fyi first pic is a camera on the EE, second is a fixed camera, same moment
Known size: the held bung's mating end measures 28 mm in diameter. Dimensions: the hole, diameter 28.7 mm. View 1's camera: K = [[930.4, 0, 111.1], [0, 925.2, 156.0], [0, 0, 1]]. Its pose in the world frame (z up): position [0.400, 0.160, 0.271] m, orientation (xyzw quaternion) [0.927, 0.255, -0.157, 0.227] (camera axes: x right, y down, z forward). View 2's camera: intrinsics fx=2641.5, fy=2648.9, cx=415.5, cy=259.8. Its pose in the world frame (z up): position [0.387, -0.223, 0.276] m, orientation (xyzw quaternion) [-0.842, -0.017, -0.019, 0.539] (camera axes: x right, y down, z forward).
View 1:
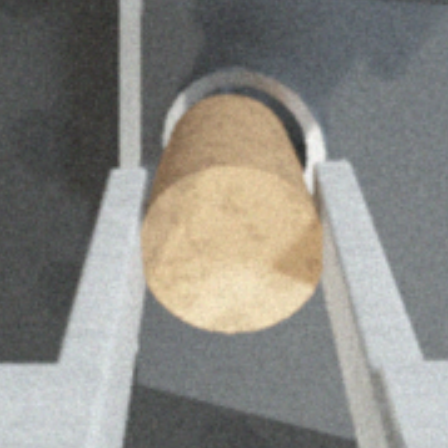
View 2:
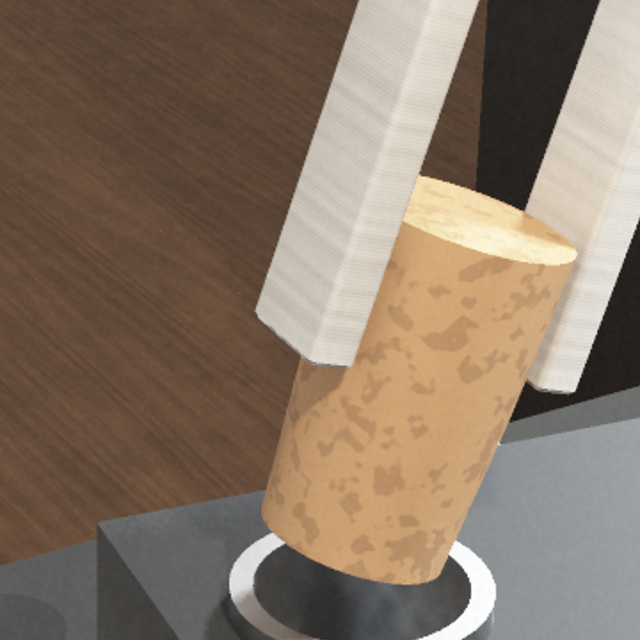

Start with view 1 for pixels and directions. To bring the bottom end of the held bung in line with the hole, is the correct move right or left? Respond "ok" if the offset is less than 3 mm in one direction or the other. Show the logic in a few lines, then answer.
Leading end at [227, 152], hole at [241, 150]
Gap along the axis ≈ 6.4 mm
Pushed straight in, it lands at [236, 142]
Its miss has a component of 4.9 px left
Scale that way ≈ 4.62 px/mm
Offset = 4.9 / 4.62 = 1.1 mm
So: ok
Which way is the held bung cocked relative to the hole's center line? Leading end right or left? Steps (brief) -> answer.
Leading end at [227, 152]
30 mm back along its center line: [229, 212]
If it were straight, that would be at [176, 209]
The difference has a component of 50.9 px right
At about 5.47 px/mm, that's 50.9 / 5.47 = 9.3 mm
Its tail end leans asin(9.3 / 30) = 18° that way, so its leading end points left
So: left
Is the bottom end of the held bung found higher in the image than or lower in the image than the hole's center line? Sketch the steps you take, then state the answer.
Leading end at [227, 152], hole at [241, 150]
Gap along the axis ≈ 6.4 mm
Pushed straight in, it lands at [236, 142]
Its miss has a component of 7.2 px up in the image
Scale that way ≈ 4.39 px/mm
Offset = 7.2 / 4.39 = 1.6 mm
So: higher
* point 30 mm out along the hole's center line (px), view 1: [194, 204]
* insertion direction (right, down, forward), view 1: [0.41, -0.34, 0.85]
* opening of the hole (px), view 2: [362, 585]
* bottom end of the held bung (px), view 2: [351, 537]
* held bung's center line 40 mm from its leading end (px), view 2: [451, 256]
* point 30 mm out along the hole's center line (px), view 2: [372, 380]
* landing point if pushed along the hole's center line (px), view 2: [350, 580]
